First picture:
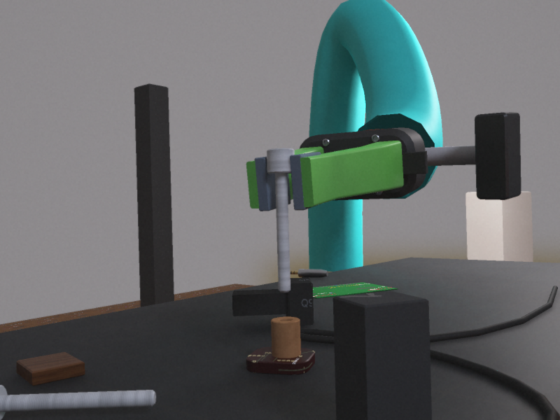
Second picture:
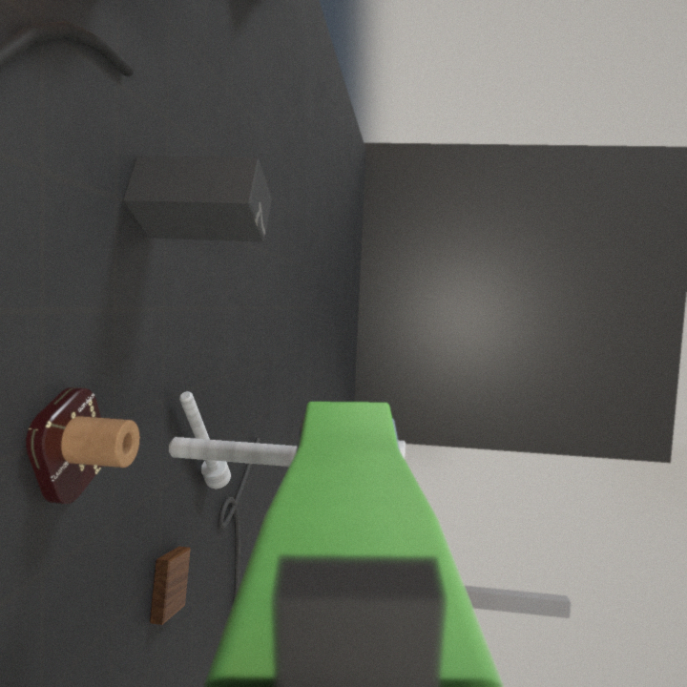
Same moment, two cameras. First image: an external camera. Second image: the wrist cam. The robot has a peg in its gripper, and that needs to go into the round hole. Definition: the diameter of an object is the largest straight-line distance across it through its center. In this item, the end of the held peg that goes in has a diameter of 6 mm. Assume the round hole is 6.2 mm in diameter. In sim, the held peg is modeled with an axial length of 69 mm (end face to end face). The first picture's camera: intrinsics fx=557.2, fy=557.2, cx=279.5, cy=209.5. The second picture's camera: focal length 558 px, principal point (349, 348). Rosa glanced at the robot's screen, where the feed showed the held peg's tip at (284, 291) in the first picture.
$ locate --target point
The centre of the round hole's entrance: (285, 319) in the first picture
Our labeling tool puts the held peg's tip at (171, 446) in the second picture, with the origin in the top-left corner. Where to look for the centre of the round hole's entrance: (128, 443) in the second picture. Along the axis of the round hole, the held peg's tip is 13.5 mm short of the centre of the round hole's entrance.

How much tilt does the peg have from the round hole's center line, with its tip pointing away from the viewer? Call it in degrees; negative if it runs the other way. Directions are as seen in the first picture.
0.1
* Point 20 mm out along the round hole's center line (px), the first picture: (284, 278)
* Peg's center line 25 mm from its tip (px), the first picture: (283, 240)
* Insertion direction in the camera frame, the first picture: [0.03, 1.00, 0.00]
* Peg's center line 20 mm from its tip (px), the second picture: (236, 451)
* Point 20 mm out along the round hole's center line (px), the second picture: (192, 448)
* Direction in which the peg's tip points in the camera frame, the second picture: [-0.99, -0.05, 0.11]
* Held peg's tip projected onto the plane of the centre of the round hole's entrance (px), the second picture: (128, 443)
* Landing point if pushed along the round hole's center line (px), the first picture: (285, 319)
